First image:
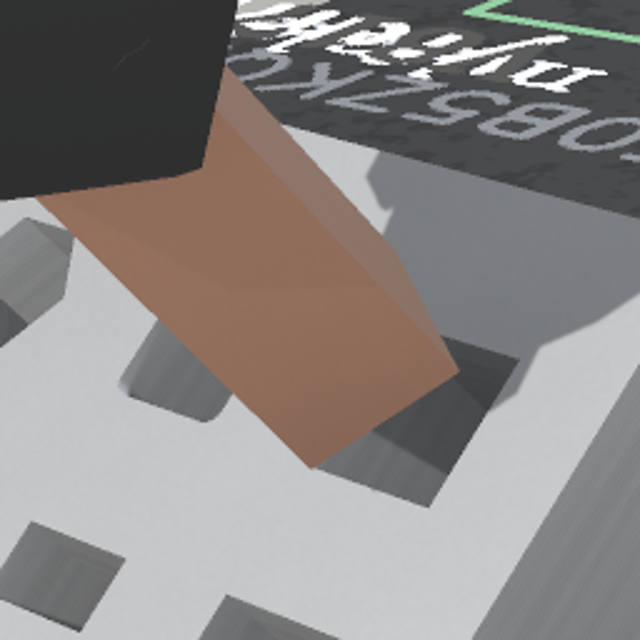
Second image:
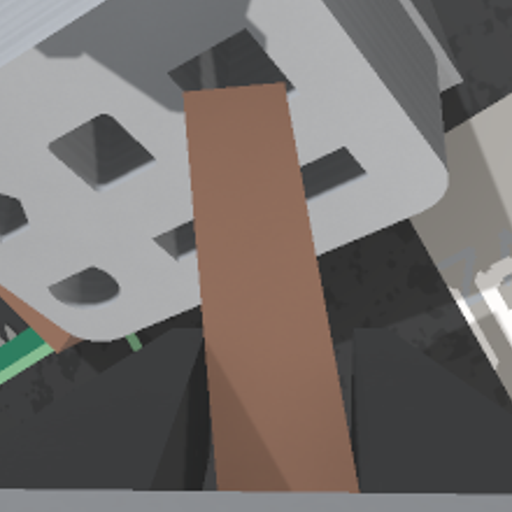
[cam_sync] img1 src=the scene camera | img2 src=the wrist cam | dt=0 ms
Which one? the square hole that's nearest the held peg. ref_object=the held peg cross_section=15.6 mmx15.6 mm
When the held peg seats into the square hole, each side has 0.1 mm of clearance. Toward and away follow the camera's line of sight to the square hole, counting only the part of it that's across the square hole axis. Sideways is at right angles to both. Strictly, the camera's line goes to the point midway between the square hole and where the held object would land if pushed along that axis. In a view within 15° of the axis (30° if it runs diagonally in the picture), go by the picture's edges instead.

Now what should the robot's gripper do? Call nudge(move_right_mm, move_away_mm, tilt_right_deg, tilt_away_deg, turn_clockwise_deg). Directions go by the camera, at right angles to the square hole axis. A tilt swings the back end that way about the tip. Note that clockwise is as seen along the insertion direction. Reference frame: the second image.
nudge(-0.7, 0.0, -7, 4, -33)
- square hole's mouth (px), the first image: (412, 413)
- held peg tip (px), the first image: (352, 358)
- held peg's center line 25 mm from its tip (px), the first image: (218, 218)
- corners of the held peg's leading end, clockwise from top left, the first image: (250, 345), (394, 249), (459, 371), (310, 469)
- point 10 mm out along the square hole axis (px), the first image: (352, 354)
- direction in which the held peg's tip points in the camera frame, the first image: [0.53, 0.49, 0.70]
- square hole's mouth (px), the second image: (234, 83)
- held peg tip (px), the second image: (236, 127)
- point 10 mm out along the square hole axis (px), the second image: (231, 126)
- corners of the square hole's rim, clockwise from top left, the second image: (166, 73), (245, 27), (300, 94), (223, 133)
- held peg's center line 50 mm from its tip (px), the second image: (269, 378)
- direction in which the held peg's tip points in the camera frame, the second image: [-0.09, -0.79, 0.60]
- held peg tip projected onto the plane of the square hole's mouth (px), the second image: (238, 83)
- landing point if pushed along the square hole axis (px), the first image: (414, 418)
